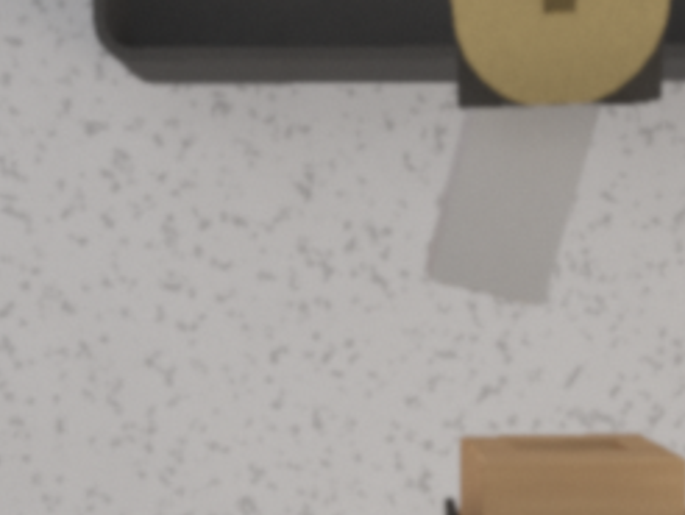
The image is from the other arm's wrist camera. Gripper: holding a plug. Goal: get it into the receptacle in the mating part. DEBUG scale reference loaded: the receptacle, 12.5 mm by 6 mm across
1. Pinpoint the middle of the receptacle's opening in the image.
[567, 445]

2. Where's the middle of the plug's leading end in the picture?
[481, 289]

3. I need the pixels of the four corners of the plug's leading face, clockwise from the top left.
[422, 272], [529, 296], [542, 307], [430, 281]

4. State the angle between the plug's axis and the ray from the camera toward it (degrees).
82°

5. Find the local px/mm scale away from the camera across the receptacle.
1.7

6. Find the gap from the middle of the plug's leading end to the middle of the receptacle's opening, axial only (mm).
18 mm

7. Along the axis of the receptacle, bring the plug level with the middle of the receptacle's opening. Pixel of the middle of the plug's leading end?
[480, 458]

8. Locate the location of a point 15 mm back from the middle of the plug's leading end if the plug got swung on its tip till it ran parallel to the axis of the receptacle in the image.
[481, 144]

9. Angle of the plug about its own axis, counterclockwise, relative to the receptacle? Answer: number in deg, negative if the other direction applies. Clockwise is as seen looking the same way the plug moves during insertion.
2

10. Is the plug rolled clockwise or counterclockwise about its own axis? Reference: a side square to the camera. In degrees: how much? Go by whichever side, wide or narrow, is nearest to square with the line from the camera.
counterclockwise, 14°

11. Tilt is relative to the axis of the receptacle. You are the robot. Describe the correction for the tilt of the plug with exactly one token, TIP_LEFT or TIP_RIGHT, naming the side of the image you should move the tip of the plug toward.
TIP_RIGHT

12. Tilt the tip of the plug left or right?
Right

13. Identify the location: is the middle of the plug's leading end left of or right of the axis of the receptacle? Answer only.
left

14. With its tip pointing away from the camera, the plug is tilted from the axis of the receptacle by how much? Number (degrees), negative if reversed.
6

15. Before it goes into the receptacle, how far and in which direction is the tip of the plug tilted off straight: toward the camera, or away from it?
6° away from the camera

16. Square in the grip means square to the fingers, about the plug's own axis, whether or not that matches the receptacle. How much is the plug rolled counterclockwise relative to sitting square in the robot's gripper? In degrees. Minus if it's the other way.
14

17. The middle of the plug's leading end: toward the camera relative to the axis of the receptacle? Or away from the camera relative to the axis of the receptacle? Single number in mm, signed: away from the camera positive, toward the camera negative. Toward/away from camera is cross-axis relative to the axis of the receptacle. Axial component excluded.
-9

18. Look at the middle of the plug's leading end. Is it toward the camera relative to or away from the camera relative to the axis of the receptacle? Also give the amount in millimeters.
toward, 9 mm
